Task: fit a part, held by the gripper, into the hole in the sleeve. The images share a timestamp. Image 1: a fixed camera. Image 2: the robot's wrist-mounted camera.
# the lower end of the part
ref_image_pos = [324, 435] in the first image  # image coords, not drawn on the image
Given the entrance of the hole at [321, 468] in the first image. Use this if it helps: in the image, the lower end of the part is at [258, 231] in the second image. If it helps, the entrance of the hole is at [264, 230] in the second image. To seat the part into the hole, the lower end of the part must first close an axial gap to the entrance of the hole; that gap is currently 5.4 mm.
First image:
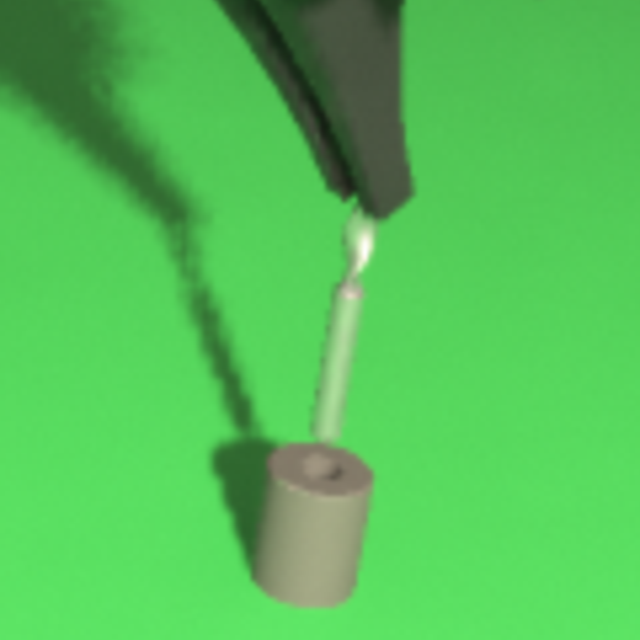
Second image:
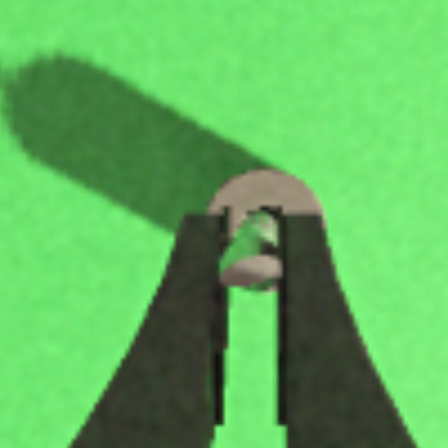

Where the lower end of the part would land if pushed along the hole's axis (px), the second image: [259, 228]
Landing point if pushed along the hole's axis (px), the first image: [319, 465]
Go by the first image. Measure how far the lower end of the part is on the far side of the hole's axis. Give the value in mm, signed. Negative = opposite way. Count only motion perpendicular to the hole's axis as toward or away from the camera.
0.7
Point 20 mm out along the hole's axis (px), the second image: [263, 240]
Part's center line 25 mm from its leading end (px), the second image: [255, 243]
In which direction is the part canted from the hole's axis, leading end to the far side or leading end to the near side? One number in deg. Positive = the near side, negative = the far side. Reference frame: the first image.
0
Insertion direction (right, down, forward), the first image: [-0.11, 0.93, 0.35]
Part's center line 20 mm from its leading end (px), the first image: [343, 323]
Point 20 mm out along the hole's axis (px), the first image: [340, 356]
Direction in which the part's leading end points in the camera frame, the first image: [-0.11, 0.93, 0.36]
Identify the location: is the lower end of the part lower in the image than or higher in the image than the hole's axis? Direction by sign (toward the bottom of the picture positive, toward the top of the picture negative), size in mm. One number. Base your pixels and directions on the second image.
-0.3
